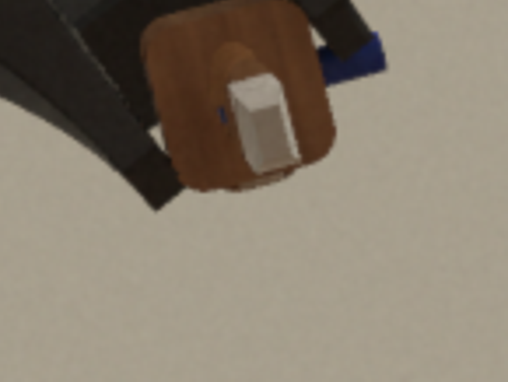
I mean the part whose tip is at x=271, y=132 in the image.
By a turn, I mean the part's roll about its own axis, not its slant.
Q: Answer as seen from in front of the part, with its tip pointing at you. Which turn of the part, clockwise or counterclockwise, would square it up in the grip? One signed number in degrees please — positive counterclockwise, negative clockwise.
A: 23
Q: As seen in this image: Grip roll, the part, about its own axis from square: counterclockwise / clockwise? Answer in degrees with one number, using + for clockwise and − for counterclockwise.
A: 23
